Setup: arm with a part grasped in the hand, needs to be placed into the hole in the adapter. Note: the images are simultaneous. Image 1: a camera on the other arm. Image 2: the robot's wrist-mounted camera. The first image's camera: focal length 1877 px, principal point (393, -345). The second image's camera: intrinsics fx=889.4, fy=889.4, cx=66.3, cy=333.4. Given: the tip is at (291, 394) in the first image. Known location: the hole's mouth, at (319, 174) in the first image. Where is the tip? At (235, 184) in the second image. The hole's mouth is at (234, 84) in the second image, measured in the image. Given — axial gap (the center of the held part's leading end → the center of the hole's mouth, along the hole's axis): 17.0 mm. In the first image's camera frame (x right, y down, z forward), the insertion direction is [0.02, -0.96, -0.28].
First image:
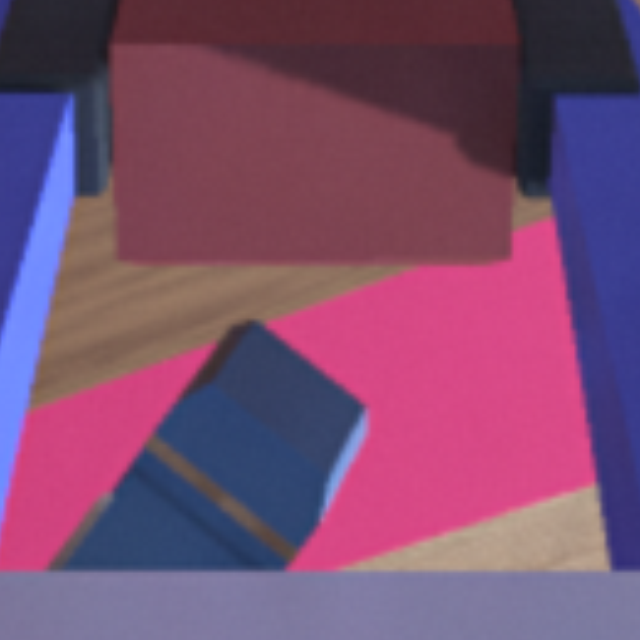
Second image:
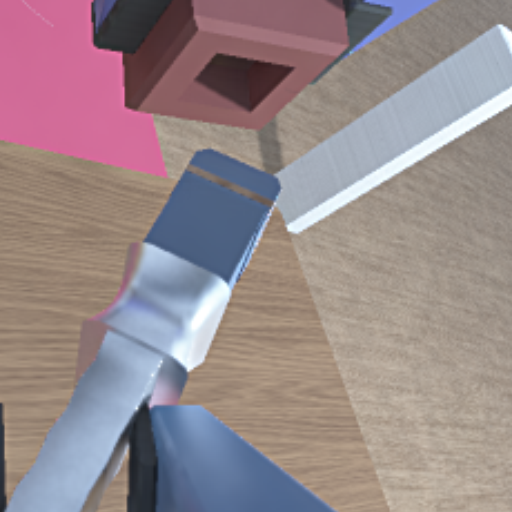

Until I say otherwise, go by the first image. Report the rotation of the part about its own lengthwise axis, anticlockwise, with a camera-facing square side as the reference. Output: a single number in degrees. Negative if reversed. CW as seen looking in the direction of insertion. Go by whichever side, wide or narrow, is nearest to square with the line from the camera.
-2

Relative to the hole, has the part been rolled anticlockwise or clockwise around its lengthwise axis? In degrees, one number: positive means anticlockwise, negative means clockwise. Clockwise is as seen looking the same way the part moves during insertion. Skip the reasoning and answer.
+19

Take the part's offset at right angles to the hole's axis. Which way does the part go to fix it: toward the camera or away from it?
Away from the camera, 1 mm.

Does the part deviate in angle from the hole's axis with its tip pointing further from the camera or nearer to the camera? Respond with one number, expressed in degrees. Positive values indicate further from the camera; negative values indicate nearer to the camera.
+1
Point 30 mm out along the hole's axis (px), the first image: (316, 539)
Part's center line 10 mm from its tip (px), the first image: (216, 497)
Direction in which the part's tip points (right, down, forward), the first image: [0.54, -0.81, -0.21]
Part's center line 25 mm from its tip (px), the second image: (160, 320)
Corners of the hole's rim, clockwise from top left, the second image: (216, 52), (296, 67), (251, 112), (176, 100)
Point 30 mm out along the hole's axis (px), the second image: (252, 273)
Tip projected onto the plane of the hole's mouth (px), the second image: (226, 79)
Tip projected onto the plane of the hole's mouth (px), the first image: (292, 180)
